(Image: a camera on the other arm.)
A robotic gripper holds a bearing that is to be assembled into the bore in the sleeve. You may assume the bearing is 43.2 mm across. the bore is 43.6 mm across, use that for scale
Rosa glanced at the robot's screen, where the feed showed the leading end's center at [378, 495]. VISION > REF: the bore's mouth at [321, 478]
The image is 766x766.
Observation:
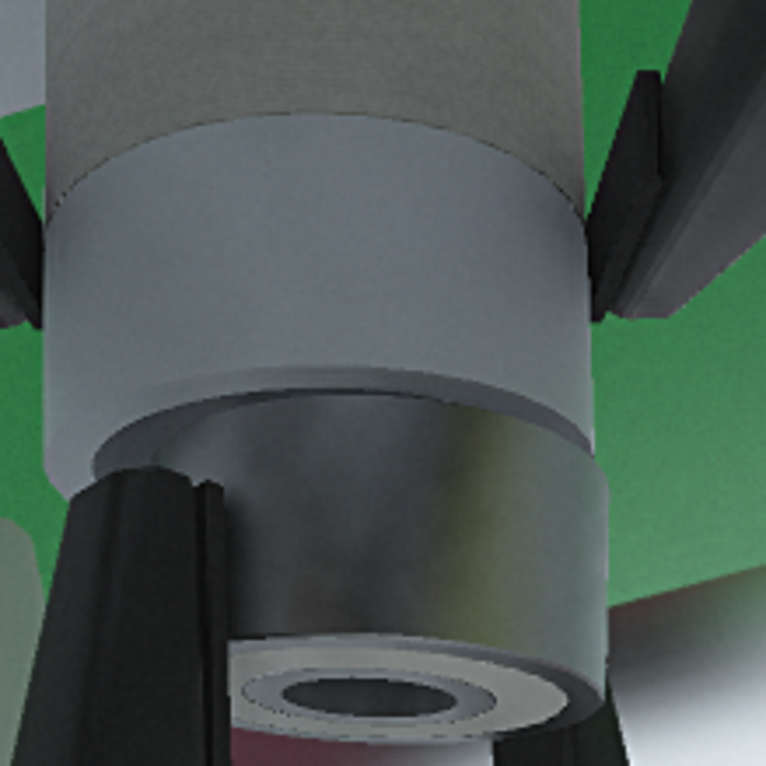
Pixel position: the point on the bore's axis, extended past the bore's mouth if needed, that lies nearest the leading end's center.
[321, 506]
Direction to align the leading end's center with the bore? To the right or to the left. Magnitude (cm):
0.55 cm left
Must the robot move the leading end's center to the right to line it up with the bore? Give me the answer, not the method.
no
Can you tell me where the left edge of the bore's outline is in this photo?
[96, 481]
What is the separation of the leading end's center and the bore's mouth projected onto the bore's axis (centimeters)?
0.27
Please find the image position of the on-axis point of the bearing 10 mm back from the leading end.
[373, 597]
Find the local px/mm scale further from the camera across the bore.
3.5
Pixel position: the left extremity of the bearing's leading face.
[151, 484]
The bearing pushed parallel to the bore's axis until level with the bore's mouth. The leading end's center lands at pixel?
[378, 467]
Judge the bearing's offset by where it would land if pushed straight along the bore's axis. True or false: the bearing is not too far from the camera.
True
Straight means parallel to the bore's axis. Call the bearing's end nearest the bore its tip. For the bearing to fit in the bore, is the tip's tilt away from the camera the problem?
Yes
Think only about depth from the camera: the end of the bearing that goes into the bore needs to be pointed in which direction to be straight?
Toward the camera
